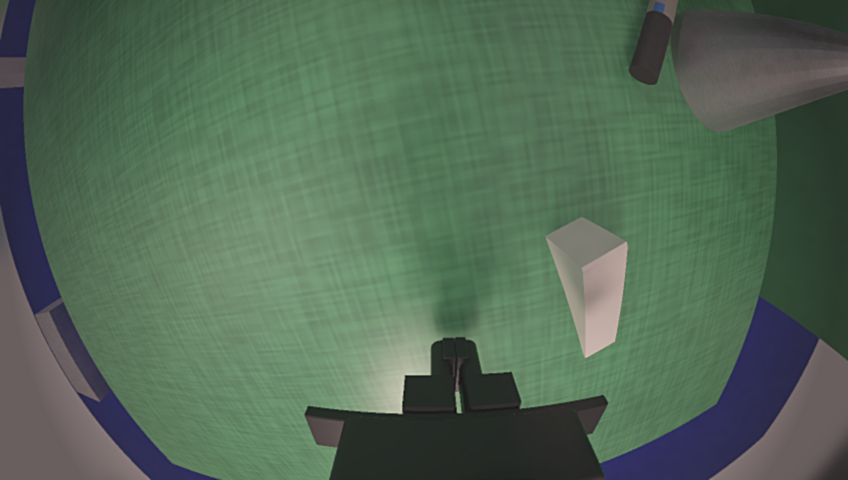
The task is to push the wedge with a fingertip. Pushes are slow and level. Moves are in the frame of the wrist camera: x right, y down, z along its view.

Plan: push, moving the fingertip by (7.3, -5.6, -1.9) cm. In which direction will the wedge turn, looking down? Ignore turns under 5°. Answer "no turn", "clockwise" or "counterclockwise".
clockwise
